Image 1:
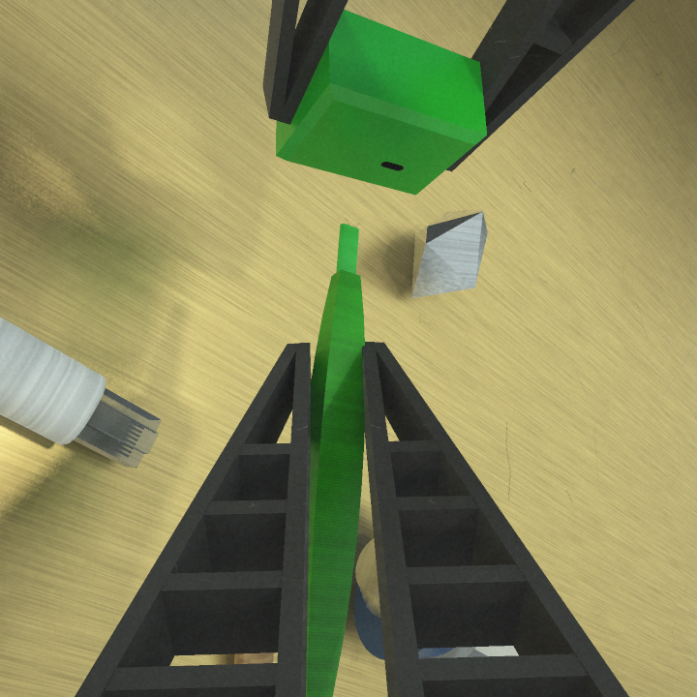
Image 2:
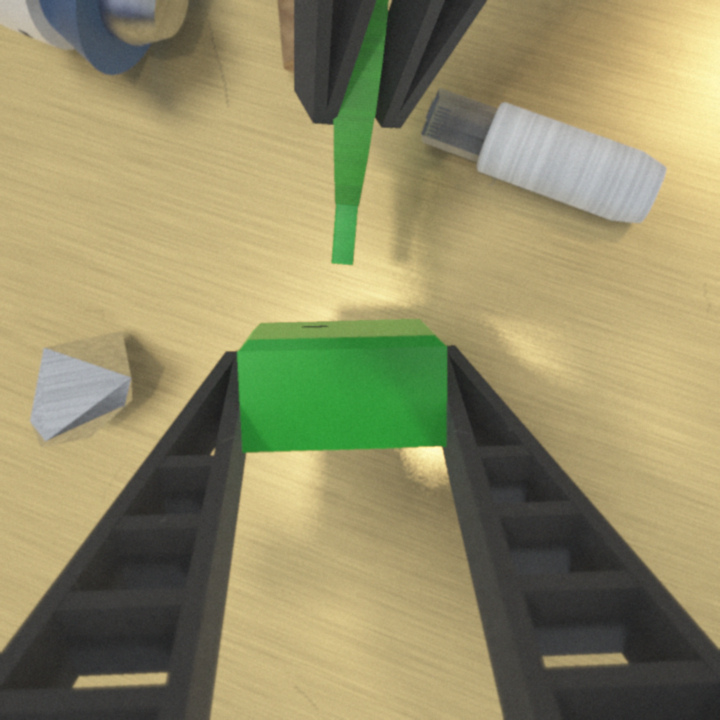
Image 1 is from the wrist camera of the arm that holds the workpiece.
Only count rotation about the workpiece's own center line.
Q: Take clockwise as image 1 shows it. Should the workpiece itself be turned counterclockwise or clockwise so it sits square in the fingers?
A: Counterclockwise
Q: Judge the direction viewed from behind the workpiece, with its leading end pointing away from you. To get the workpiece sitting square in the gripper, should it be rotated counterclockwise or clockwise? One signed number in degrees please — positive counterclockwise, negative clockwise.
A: +28
